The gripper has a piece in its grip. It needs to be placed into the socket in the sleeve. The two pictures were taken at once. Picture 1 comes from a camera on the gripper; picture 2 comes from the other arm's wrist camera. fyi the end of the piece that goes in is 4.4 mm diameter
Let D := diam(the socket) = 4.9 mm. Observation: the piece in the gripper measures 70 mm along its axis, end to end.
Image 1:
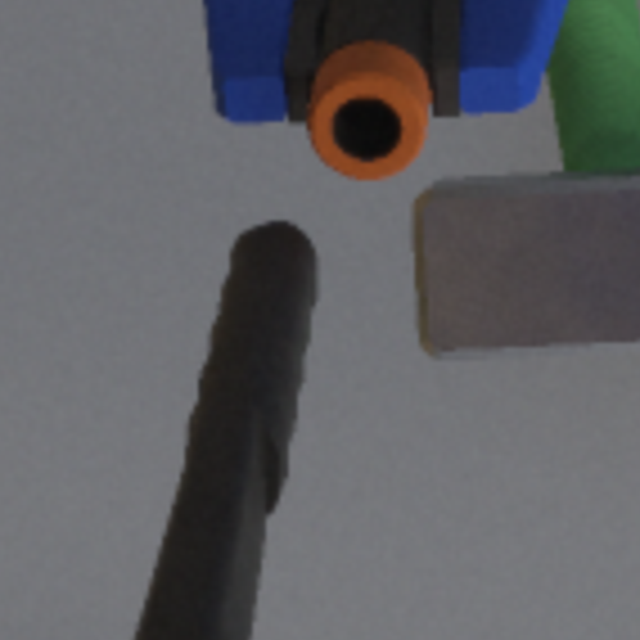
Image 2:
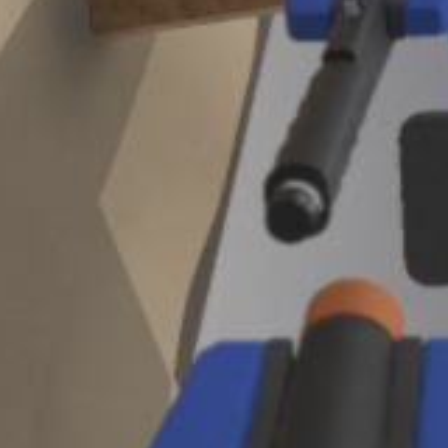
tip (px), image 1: [279, 248]
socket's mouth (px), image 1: [366, 128]
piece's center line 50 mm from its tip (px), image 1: [209, 587]
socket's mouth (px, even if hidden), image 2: [354, 319]
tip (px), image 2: [288, 222]
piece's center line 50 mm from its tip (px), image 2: [357, 50]
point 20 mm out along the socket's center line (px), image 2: [375, 209]
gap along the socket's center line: 7 mm
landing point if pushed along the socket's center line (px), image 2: [278, 259]
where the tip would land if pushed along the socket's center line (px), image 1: [287, 207]
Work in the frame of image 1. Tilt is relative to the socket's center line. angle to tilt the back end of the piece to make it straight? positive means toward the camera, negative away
-6°
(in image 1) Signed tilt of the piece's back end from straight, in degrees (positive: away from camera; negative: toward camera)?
-6°
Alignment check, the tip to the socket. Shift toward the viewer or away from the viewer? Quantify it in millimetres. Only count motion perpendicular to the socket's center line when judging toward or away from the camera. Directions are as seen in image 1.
toward, 7 mm
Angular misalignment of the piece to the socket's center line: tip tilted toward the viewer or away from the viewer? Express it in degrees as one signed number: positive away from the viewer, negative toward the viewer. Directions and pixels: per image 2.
-5
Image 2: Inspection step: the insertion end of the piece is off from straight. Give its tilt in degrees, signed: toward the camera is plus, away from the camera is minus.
5°
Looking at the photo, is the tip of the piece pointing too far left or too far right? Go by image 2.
It's pointing too far left.
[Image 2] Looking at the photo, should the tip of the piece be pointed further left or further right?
It should be pointed further right.
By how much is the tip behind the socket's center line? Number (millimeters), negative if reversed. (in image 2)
-4
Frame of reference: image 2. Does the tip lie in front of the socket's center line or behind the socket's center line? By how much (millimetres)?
in front, 4 mm
